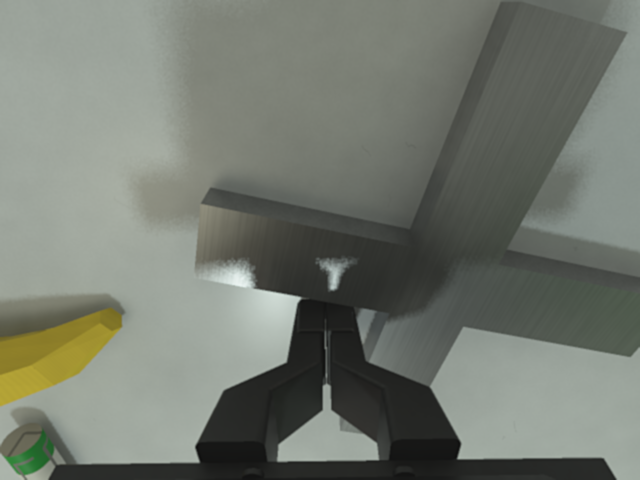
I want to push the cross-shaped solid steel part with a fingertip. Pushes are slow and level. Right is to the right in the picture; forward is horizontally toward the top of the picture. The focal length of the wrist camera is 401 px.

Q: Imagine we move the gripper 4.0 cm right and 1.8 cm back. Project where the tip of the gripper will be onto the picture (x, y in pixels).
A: (428, 361)

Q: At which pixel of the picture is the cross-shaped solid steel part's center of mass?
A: (437, 279)

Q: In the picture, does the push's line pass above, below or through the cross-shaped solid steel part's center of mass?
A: Below it

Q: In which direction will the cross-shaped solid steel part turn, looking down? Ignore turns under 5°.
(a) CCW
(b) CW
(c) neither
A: a
